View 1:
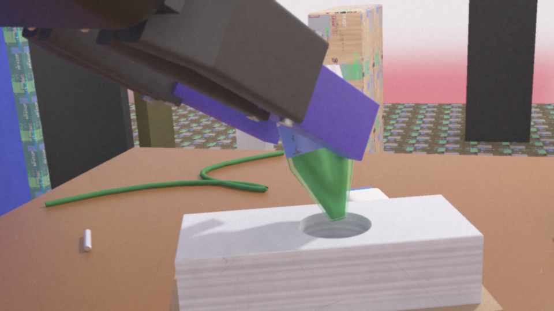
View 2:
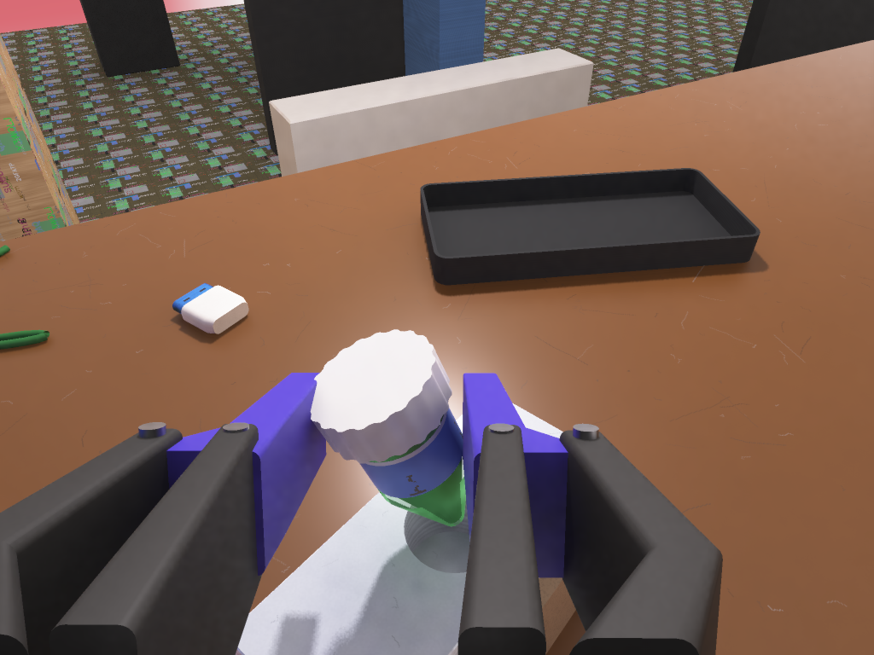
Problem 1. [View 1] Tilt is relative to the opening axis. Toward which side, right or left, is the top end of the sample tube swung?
left
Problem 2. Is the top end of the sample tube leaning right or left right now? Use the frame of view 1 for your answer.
Left
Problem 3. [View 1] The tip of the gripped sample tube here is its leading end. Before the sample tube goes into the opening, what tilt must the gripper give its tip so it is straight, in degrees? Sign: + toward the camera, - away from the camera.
-15°
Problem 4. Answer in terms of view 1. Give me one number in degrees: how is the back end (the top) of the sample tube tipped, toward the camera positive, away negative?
-15°
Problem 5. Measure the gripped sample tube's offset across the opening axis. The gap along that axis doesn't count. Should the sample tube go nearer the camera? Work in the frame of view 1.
Yes
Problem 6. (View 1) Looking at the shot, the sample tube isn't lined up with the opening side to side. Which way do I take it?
Left
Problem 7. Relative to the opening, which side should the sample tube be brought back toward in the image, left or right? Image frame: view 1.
Left
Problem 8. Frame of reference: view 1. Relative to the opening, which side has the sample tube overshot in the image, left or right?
Right
